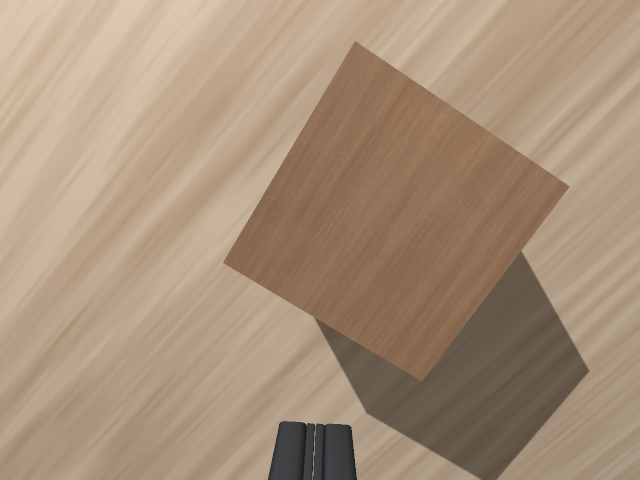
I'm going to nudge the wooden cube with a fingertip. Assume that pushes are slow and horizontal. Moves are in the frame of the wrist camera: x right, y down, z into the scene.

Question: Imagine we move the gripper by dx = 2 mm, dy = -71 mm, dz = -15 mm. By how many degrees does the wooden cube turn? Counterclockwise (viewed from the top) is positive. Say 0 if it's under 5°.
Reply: -27

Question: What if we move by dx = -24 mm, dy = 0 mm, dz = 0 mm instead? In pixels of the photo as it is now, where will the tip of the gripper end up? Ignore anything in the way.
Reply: [231, 432]

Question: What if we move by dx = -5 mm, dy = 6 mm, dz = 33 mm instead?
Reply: [302, 405]
